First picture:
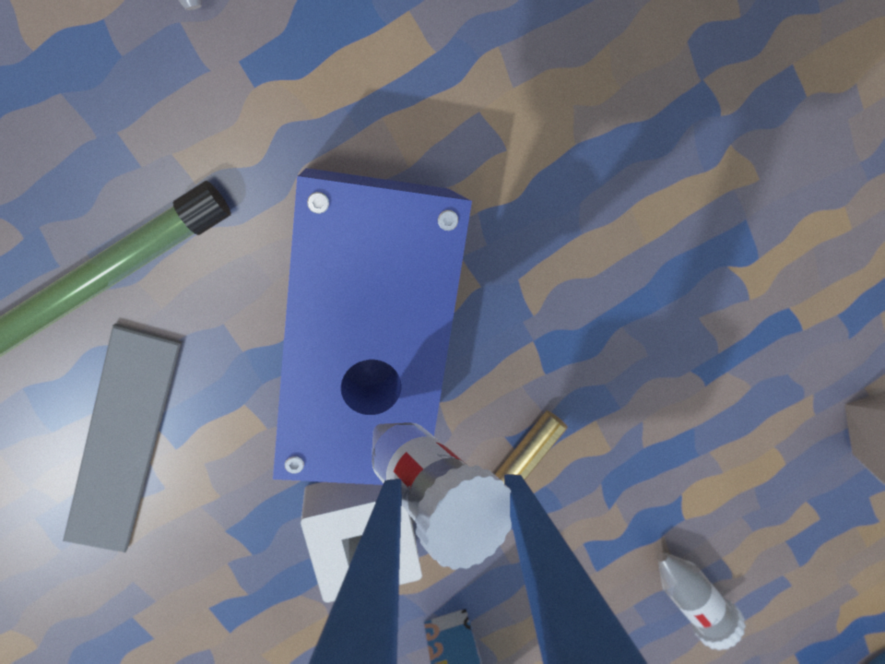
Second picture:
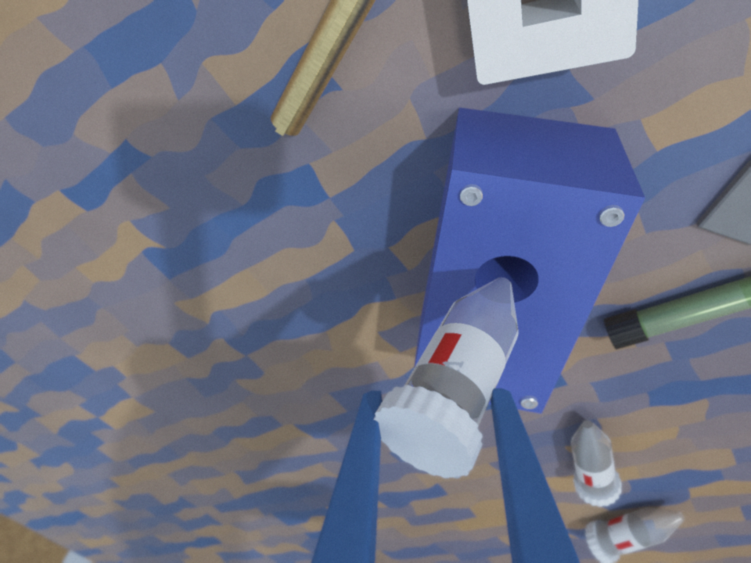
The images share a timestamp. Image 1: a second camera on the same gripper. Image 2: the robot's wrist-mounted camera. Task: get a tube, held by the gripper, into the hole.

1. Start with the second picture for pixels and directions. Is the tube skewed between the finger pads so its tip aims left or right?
Right
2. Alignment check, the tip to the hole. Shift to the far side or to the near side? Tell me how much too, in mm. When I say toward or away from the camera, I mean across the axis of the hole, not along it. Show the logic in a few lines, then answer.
The second picture: tip at (503, 283), hole at (506, 280)
The first picture: tip at (380, 430), hole at (371, 387)
Let g be the gap along the axis, d the offset away from the second picture's camera, and s the offset to the right in the second picture
s ≈ -0.7 mm
In the second picture it looks 0.8 mm out along the axis: 0.64 g + 0.77 d = 0.8
In the first picture it looks 11.4 mm out along the axis: 0.39 g - 0.92 d + 0.04 s = 11.4
Solving: g = 10.7 mm, d = -7.9 mm
Final answer: Far side, 7.9 mm
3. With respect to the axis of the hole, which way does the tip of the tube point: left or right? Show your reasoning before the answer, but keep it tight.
Tip at (503, 283)
30 mm back along its center line: (456, 375)
If it were straight, that would be at (506, 382)
The difference has a component of 50.1 px left
At about 5.09 px/mm, that's 50.1 / 5.09 = 9.8 mm
Its tail end leans asin(9.8 / 30) = 19° that way, so its tip points right
Final answer: Right
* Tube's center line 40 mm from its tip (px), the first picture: (454, 505)
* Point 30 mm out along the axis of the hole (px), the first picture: (376, 439)
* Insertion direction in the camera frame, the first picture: [-0.15, -0.31, 0.94]
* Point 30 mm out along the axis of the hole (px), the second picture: (509, 367)
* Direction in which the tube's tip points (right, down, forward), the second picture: [0.47, -0.62, 0.63]
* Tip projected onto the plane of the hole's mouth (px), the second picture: (502, 256)
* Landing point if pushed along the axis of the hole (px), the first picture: (377, 413)
